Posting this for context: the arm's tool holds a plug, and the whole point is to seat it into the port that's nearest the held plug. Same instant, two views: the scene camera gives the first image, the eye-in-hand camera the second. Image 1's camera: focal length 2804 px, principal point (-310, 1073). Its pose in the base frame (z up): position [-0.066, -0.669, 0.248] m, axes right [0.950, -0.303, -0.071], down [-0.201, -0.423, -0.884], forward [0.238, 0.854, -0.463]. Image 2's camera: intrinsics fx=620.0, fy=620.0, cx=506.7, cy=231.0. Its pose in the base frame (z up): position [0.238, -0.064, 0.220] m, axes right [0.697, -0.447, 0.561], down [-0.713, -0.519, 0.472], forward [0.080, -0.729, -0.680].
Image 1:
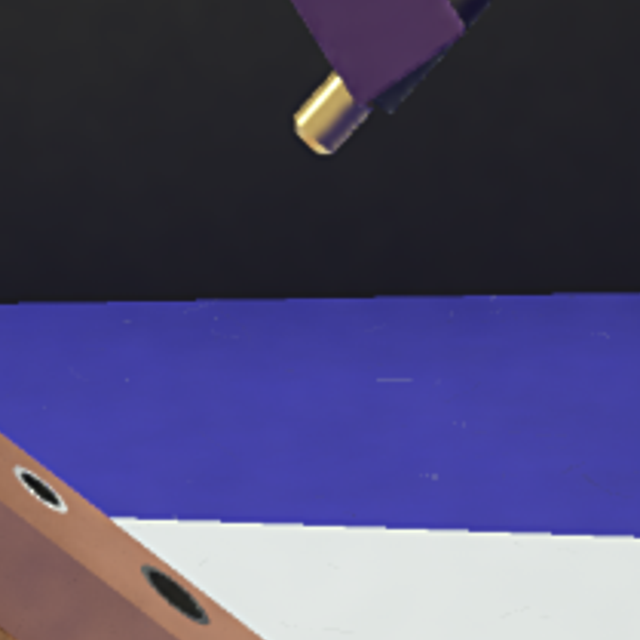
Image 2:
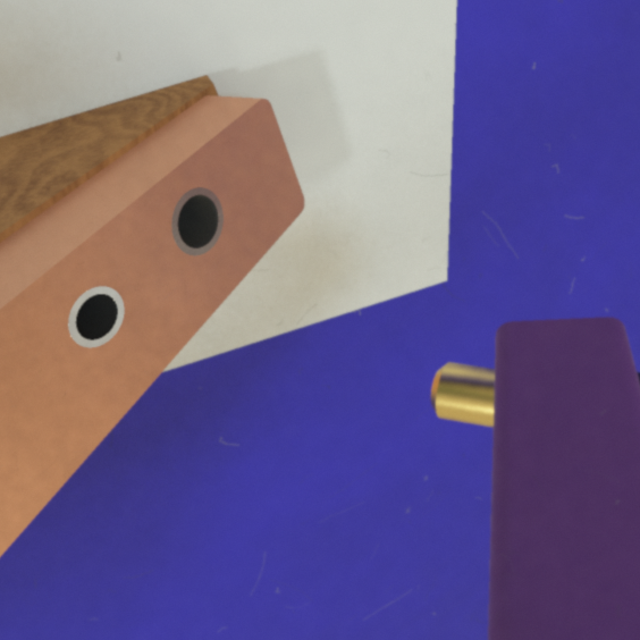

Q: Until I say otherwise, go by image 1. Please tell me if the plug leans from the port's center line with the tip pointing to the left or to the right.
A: Left
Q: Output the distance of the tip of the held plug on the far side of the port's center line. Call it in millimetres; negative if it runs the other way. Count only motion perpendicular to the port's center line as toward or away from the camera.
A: 0.1
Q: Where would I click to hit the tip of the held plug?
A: (308, 140)
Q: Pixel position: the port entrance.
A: (40, 489)
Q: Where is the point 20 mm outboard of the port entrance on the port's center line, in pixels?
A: (101, 414)
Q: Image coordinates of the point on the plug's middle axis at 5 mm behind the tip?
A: (326, 120)
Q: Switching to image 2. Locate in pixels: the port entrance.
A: (97, 316)
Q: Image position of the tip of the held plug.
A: (437, 388)
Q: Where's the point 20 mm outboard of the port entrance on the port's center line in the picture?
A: (167, 329)
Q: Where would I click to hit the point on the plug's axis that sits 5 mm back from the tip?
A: (462, 392)
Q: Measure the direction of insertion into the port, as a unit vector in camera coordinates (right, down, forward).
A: [-0.96, -0.10, 0.27]
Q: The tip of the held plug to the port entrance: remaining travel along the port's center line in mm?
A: 86.1 mm
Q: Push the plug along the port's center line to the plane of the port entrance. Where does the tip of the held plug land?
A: (87, 324)
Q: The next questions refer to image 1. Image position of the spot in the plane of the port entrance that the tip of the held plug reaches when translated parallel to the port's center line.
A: (30, 480)
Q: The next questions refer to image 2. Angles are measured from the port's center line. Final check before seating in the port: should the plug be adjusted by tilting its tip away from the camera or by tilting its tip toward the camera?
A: It should be adjusted by tilting its tip 3° away from the camera.
